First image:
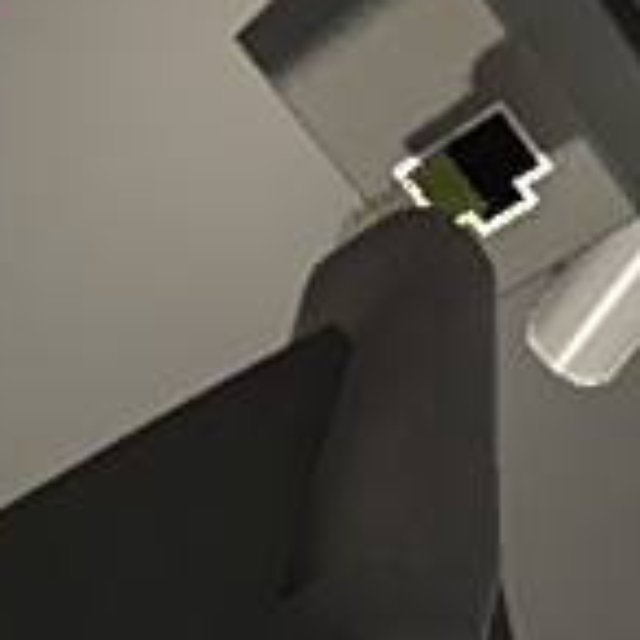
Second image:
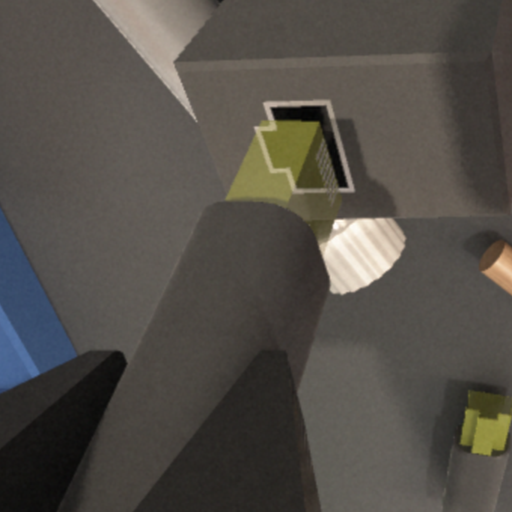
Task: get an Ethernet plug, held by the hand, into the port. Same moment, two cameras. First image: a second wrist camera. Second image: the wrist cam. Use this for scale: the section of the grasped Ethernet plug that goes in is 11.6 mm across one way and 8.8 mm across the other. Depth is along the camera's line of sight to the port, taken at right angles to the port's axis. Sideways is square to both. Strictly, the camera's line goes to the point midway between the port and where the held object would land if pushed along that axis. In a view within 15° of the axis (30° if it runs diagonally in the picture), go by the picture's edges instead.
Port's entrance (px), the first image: (471, 169)
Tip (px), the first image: (413, 209)
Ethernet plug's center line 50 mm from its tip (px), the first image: (364, 587)
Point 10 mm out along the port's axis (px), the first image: (454, 216)
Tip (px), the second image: (304, 160)
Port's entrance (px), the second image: (310, 148)
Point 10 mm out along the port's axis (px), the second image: (290, 192)
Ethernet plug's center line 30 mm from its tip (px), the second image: (224, 364)
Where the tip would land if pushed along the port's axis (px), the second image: (321, 123)
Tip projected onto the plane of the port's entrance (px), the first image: (430, 169)
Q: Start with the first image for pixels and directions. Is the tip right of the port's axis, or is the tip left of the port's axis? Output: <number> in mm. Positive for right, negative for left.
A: -3.9
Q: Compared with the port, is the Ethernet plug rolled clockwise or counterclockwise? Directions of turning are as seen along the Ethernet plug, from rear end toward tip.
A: Clockwise
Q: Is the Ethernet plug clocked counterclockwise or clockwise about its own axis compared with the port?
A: Clockwise
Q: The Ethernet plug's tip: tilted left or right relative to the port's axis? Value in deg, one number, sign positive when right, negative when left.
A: -6
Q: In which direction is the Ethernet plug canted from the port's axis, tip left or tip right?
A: Left
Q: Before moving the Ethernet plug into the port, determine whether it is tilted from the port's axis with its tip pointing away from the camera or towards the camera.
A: Away
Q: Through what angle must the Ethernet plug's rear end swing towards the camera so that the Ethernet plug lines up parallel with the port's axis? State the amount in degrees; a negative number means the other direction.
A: -5
